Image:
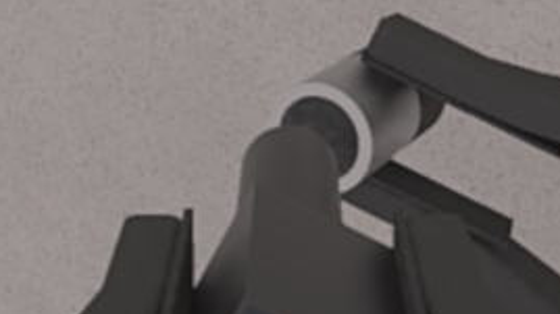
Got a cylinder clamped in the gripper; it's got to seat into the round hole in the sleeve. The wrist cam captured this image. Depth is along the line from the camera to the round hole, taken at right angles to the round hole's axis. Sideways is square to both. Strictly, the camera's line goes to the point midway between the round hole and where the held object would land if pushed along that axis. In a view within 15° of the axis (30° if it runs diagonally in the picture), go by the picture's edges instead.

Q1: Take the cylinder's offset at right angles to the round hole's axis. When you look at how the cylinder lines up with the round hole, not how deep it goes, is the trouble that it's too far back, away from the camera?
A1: No

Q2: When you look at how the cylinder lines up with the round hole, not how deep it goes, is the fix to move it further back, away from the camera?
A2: Yes

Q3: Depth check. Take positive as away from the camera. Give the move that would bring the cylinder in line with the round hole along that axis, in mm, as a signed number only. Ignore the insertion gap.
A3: +11

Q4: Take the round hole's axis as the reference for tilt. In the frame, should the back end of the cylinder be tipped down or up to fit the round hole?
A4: up

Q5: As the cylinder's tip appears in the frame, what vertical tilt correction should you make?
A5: Tip tilted down

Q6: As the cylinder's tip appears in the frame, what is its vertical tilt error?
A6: Tip tilted up

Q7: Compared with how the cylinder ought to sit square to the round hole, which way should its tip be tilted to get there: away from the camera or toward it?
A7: Toward it

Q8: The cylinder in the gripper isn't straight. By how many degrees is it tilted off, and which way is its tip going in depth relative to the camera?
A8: 23°, tip away from the camera

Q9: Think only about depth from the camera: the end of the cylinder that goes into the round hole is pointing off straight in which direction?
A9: Away from the camera
